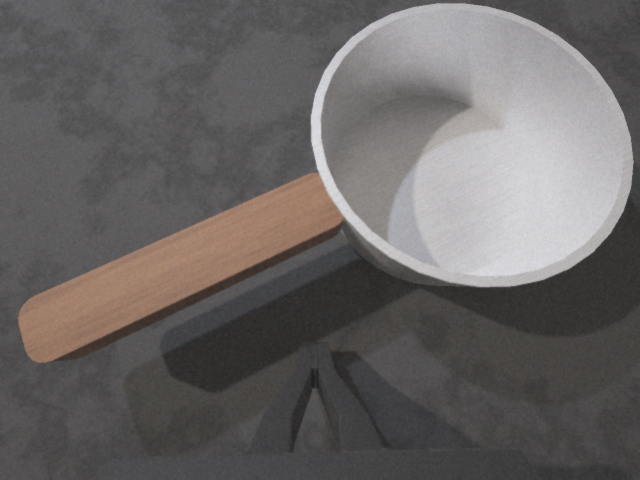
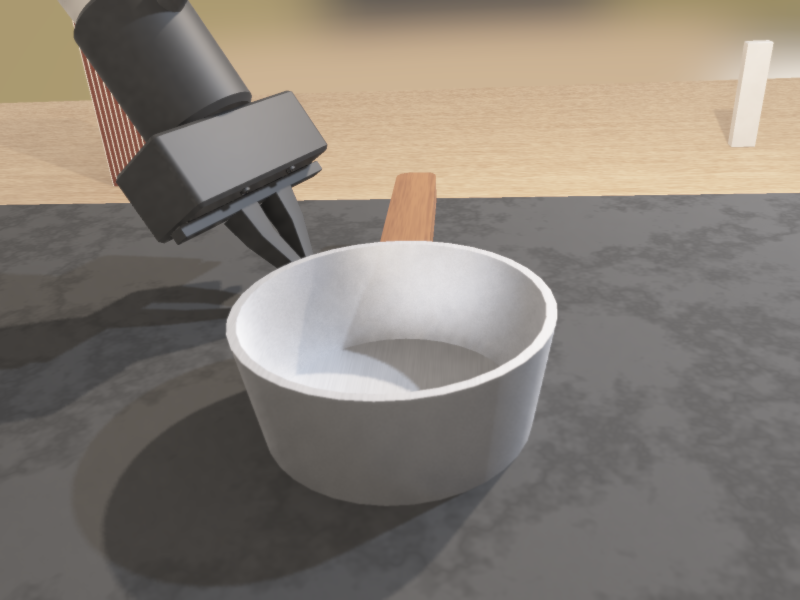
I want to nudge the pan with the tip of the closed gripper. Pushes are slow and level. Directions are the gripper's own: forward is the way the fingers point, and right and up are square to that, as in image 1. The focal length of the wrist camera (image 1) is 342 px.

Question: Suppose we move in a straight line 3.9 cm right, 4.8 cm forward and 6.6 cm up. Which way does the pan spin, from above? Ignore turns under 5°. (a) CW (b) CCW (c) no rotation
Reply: a

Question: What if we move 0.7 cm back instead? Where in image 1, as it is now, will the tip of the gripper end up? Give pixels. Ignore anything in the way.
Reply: (314, 363)
